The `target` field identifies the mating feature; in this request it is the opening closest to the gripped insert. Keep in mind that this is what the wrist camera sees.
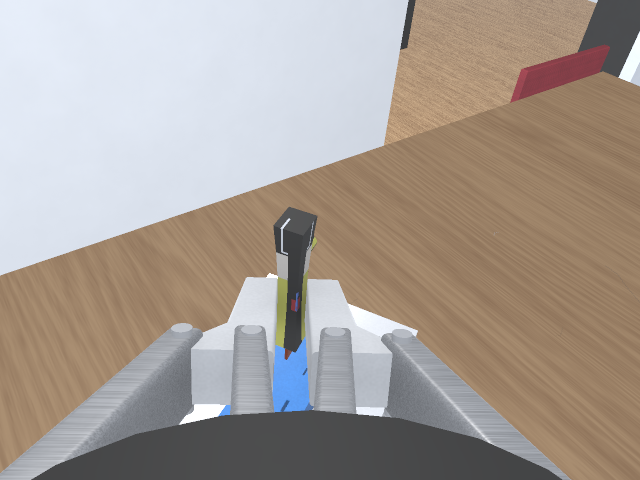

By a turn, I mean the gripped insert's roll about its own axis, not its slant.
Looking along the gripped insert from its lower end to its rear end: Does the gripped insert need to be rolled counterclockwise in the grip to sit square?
No
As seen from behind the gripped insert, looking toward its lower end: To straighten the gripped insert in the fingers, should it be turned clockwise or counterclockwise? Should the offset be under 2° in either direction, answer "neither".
Counterclockwise
